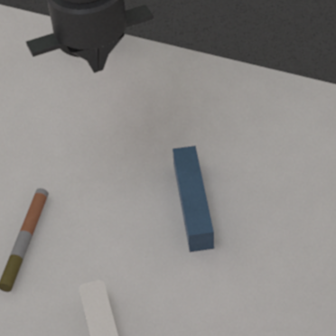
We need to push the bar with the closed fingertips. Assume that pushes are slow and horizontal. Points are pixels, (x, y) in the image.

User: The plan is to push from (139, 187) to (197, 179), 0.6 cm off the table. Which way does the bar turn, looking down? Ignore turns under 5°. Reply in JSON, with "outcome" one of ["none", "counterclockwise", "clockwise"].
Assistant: {"outcome": "clockwise"}
